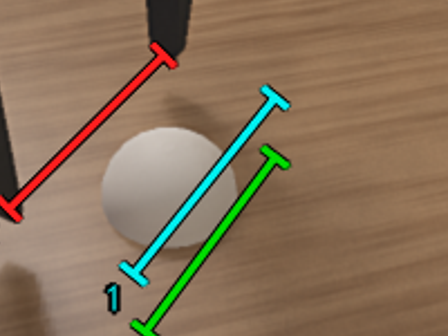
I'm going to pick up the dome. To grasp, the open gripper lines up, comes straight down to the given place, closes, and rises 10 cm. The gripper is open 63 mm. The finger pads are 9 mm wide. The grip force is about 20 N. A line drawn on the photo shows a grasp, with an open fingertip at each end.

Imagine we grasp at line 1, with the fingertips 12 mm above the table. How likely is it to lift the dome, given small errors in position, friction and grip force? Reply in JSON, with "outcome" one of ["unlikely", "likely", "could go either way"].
{"outcome": "unlikely"}
